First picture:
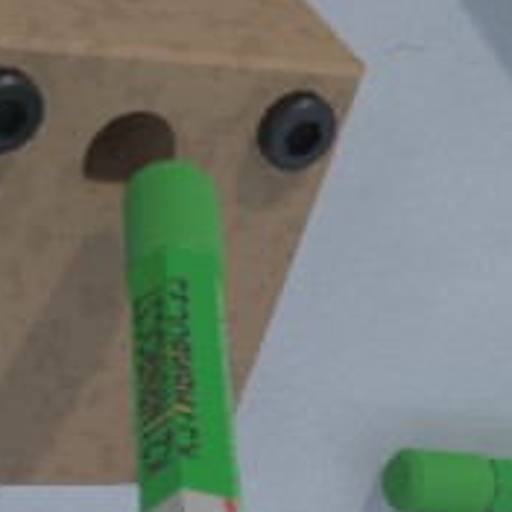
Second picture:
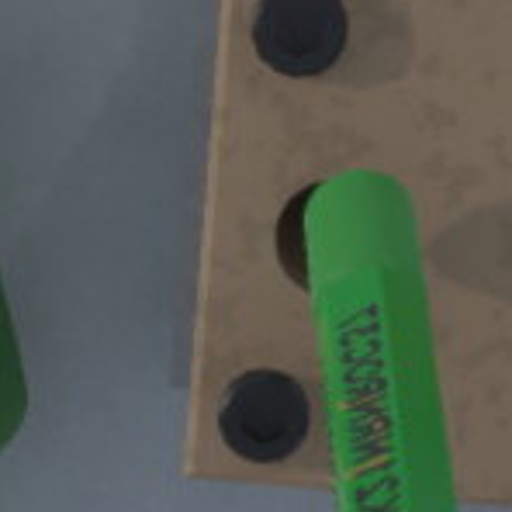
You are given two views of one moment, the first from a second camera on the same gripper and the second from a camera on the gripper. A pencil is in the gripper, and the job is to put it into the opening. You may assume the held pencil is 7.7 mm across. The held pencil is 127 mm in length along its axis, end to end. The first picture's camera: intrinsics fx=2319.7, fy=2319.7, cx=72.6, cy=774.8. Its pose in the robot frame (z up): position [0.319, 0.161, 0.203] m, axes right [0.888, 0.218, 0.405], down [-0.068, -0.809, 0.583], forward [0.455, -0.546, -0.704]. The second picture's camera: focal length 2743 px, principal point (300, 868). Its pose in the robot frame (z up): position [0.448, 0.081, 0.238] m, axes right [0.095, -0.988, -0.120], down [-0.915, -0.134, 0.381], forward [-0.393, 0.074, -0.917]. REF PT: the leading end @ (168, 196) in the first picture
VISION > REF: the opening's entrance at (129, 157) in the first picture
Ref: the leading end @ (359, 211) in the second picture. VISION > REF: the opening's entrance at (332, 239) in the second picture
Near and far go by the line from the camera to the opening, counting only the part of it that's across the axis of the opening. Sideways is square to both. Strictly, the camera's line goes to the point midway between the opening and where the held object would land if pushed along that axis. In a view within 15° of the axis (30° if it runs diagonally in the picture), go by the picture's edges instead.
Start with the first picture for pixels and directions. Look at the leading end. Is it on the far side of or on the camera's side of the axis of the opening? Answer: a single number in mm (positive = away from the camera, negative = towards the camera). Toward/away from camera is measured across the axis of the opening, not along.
3.0

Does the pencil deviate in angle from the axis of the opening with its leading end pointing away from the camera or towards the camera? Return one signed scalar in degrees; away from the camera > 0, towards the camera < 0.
13
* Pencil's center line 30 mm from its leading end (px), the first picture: (185, 419)
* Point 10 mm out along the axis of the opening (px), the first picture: (179, 222)
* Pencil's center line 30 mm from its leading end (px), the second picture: (390, 468)
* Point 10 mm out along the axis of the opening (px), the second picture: (335, 266)
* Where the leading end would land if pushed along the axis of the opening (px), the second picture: (358, 203)
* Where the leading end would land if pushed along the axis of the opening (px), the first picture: (152, 175)

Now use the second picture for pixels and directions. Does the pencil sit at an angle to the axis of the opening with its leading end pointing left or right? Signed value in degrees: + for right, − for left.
-3
